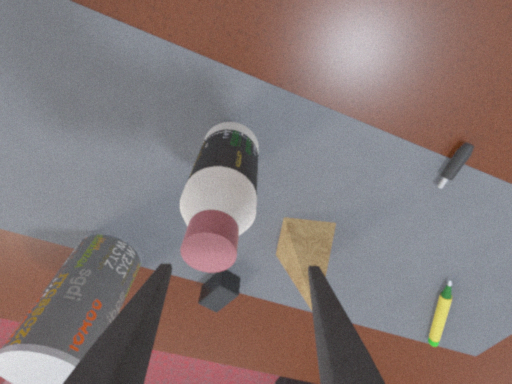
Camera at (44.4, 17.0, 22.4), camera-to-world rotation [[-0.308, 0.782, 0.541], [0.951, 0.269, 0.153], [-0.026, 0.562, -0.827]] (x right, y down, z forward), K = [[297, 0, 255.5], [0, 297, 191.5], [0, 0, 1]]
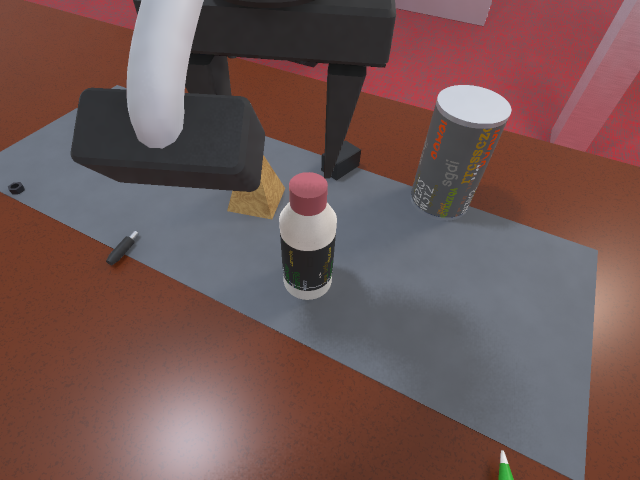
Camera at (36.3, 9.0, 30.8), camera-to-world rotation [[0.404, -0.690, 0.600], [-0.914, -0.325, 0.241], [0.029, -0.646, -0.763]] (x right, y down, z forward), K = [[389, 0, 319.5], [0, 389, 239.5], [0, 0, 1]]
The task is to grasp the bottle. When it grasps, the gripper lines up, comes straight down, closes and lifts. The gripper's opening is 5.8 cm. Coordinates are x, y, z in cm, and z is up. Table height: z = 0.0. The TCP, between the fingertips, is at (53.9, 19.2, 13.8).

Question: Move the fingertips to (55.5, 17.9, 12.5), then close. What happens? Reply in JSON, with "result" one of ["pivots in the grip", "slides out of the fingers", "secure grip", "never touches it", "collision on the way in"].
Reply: {"result": "never touches it"}

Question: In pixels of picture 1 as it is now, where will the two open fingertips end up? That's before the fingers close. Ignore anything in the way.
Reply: (148, 261) and (267, 262)

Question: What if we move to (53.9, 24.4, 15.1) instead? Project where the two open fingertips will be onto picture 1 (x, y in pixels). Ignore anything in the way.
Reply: (288, 317) and (428, 320)

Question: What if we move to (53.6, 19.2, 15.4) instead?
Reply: (162, 291) and (317, 293)

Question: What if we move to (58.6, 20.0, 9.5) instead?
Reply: (190, 264) and (281, 265)

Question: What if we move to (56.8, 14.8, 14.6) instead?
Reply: (59, 298) and (191, 300)
